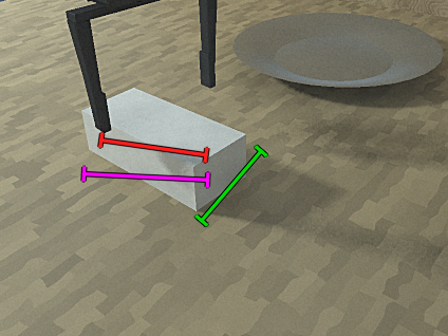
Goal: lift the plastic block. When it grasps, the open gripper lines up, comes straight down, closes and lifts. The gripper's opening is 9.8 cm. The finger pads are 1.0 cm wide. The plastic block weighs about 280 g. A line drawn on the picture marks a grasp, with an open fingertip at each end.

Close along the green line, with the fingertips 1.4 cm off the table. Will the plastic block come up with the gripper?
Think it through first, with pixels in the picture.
Open fingertips: (201, 220) and (261, 151)
Way in: clear.
The fingers overlap it by 2.5 cm from their tips.
They only catch its edge, so the first finger pushes it aside.
Answer: No
